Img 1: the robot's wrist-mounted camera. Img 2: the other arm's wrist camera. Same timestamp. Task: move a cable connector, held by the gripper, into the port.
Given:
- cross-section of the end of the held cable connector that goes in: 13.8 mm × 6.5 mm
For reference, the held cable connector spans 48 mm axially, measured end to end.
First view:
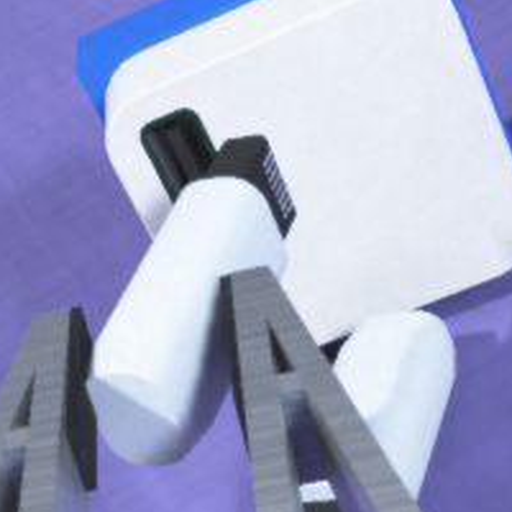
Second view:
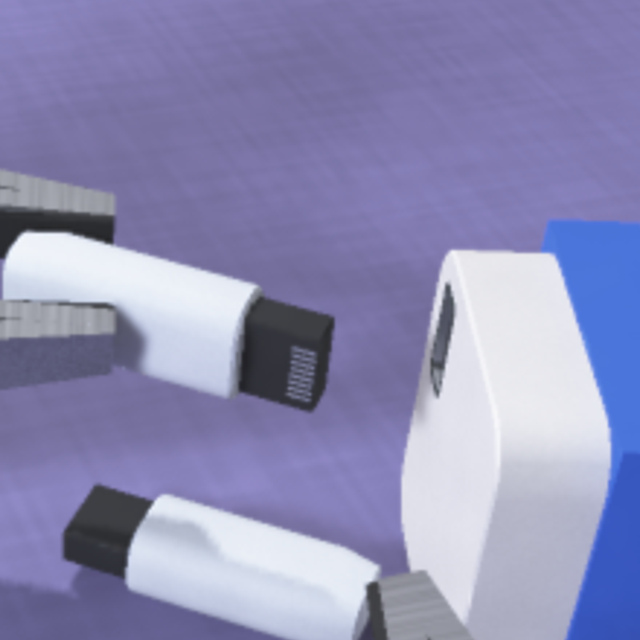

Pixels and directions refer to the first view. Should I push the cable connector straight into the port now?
Not yet. Tilt the cable connector's rear end 22 deg to the right and 7 deg toward the viewer, pivoting on its leading end. Roll it 3 deg anticlockwise, as seen from its rear end. Shift the cable connector 9.9 mm to the left and 5.6 mm away from the viewer. Then slide it straight in.
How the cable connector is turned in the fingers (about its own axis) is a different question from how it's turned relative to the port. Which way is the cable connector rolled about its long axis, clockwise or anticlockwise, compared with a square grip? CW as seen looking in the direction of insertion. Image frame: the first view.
Anticlockwise
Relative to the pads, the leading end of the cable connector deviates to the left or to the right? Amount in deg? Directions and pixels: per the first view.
23 deg right
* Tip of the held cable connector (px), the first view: (260, 178)
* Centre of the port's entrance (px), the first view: (186, 162)
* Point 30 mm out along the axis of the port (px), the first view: (196, 264)
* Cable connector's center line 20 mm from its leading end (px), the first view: (213, 269)
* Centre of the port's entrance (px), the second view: (442, 340)
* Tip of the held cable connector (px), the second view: (323, 365)
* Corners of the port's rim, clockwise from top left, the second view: (447, 285), (453, 312), (437, 393), (431, 365)
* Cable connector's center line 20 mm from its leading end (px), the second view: (193, 329)
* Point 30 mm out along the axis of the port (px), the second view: (241, 332)
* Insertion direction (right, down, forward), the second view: [1.00, 0.03, 0.05]
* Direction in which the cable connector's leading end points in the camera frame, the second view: [0.92, 0.30, -0.24]
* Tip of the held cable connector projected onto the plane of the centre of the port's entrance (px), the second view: (455, 370)
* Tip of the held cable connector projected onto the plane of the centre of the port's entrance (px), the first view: (250, 118)
